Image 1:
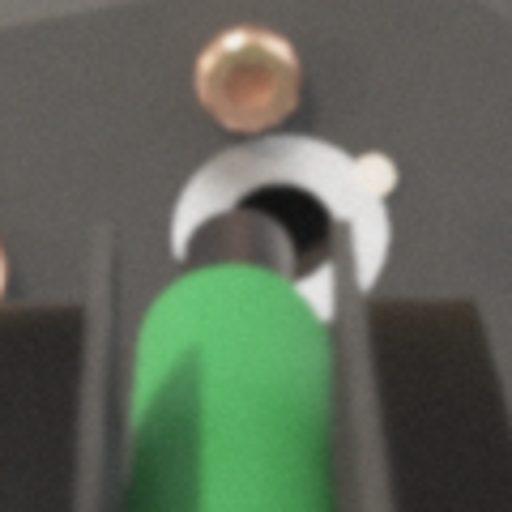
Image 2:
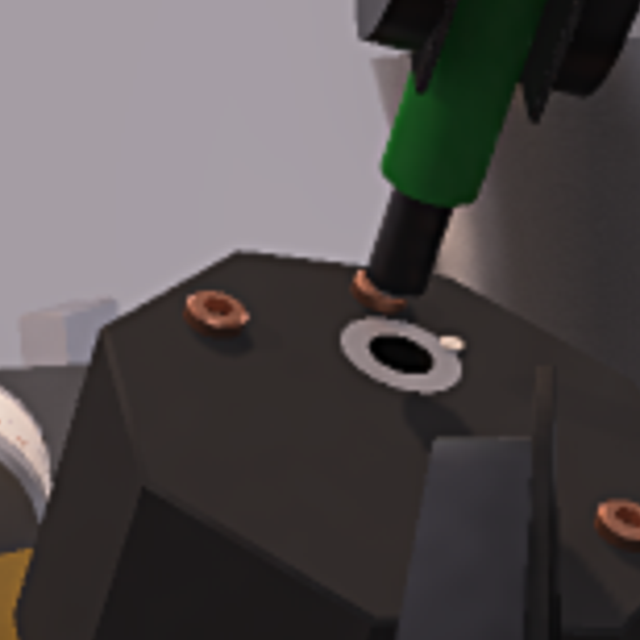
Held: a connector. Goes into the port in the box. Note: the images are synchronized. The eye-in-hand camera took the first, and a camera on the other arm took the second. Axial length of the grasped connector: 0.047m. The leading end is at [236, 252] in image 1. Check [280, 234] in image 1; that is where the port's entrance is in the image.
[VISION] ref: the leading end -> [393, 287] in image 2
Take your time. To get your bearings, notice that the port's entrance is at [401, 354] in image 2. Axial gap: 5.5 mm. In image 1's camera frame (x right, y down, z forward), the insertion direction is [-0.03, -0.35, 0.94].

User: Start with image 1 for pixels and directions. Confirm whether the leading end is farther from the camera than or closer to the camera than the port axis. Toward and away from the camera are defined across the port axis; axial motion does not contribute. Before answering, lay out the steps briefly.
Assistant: Image 1: leading end at [236, 252], port at [280, 234]
Image 2: leading end at [393, 287], port at [401, 354]
Let g be the gap along the axis, d the offset away from image 1's camera, and s the offset to the right in image 1
s ≈ -2.3 mm
In image 1 it looks 0.7 mm out along the axis: 0.41 g + 0.91 d + 0.02 s = 0.7
In image 2 it looks 5.2 mm out along the axis: 0.86 g - 0.49 d + 0.15 s = 5.2
Solving: g = 5.5 mm, d = -1.7 mm
Final answer: closer
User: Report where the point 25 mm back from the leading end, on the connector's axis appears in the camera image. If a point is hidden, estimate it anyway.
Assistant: [232, 508]
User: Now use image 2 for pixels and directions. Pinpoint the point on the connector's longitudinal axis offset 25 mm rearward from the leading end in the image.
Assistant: [478, 33]
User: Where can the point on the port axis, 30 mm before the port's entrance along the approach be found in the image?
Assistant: [512, 56]
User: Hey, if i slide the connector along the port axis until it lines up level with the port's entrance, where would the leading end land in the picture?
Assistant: [374, 339]
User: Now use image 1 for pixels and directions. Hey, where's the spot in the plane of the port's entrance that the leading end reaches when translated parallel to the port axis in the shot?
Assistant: [234, 207]
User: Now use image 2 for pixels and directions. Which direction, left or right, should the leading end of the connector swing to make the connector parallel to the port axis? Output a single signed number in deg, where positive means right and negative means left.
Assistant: -1
